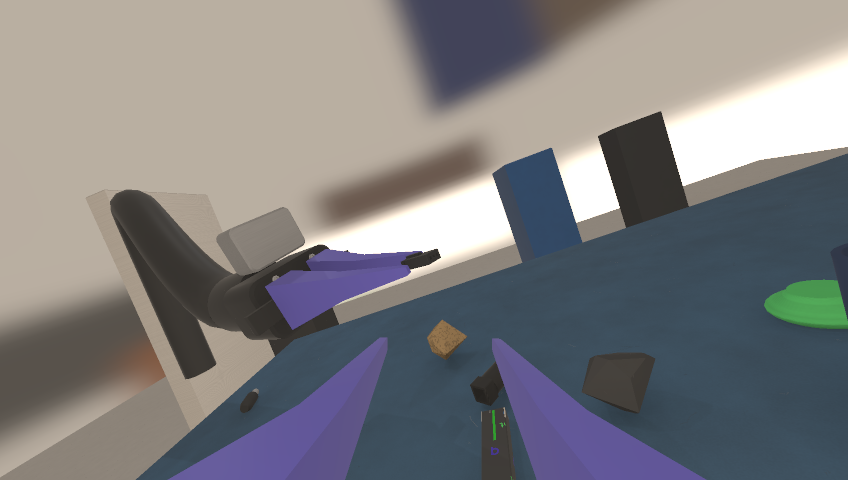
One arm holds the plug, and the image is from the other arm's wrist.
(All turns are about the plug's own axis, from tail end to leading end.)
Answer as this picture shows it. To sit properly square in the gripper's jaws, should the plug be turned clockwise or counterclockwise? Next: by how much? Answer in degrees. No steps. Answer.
Counterclockwise, 11°
